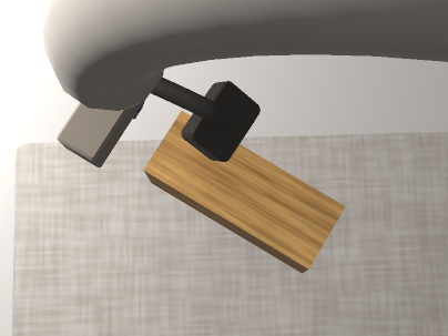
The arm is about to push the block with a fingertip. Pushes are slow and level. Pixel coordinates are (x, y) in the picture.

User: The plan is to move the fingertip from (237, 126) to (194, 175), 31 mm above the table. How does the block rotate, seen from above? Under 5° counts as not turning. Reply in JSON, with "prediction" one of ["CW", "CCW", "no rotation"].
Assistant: {"prediction": "CCW"}
